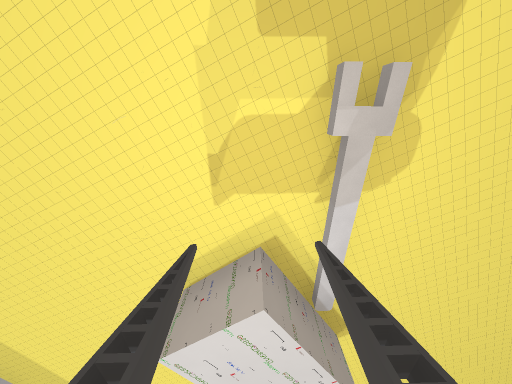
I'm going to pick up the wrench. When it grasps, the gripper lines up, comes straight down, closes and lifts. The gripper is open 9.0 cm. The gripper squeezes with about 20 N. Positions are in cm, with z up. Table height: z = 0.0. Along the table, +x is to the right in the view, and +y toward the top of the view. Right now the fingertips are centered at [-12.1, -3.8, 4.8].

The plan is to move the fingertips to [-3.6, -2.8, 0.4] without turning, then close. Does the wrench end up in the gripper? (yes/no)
yes

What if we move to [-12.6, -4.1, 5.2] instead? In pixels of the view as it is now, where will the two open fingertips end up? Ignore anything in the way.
[188, 254] and [308, 251]
